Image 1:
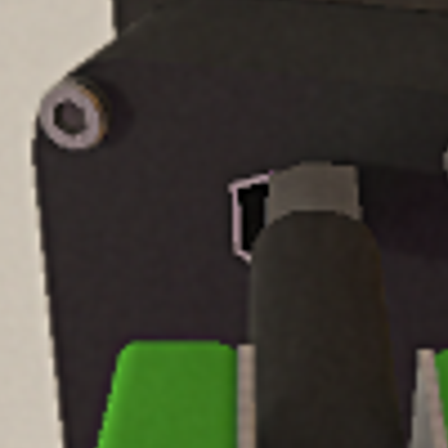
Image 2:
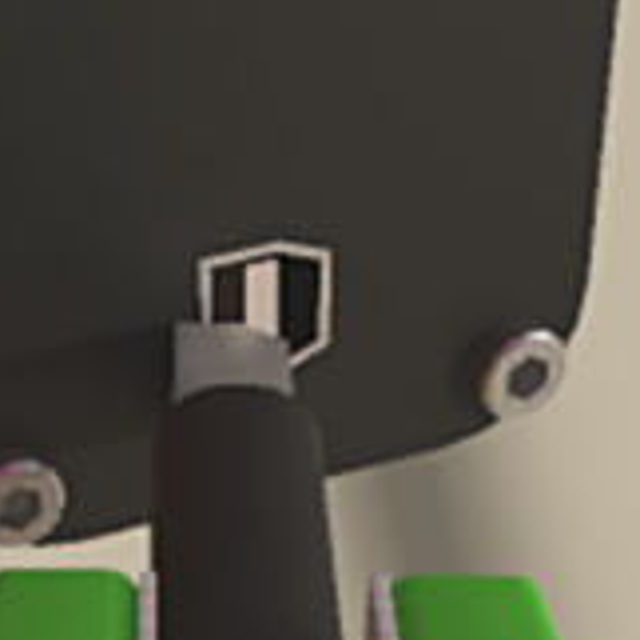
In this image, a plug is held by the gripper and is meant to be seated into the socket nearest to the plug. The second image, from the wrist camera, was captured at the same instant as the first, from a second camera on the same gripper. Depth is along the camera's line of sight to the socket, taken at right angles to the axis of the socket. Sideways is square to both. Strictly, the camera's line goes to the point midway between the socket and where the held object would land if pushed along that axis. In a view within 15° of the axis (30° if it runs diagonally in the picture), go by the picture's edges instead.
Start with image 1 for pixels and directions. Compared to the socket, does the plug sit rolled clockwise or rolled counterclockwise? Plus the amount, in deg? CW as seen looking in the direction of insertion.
4° clockwise
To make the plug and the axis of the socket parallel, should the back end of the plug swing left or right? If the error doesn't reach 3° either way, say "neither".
Left
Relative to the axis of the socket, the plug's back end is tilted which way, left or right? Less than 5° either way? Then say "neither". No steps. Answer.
Right
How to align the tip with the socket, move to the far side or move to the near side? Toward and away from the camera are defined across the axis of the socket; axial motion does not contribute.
Far side
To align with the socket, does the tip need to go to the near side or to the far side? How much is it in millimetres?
4.5 mm to the far side
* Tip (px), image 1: x=309, y=204
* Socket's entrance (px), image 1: x=281, y=225
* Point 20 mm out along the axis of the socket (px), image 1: x=191, y=328
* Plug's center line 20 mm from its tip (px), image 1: x=317, y=327
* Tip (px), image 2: x=229, y=377
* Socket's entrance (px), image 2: x=265, y=312
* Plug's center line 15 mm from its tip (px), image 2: x=236, y=494
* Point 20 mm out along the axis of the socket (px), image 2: x=402, y=466
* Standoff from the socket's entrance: 1.5 mm
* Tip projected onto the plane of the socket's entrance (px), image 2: x=220, y=366
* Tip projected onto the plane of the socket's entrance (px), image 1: x=315, y=197
